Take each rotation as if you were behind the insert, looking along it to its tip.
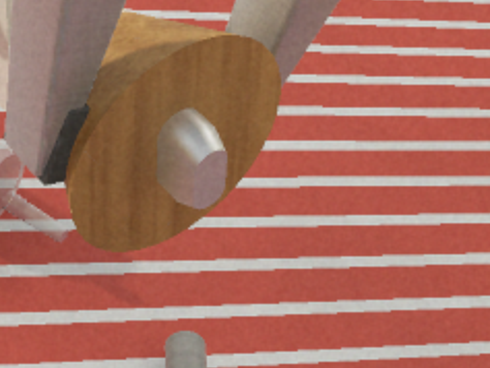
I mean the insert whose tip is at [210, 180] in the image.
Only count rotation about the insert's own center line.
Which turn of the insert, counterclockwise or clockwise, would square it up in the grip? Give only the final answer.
Counterclockwise

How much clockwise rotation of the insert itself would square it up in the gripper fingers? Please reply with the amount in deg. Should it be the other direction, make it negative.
-20
